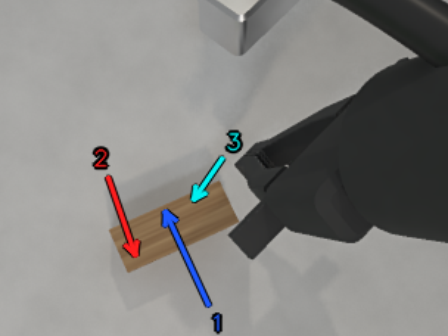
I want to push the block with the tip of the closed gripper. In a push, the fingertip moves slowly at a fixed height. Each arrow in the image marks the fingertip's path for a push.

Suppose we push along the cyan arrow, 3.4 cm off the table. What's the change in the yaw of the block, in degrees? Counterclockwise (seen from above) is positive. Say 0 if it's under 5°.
-8
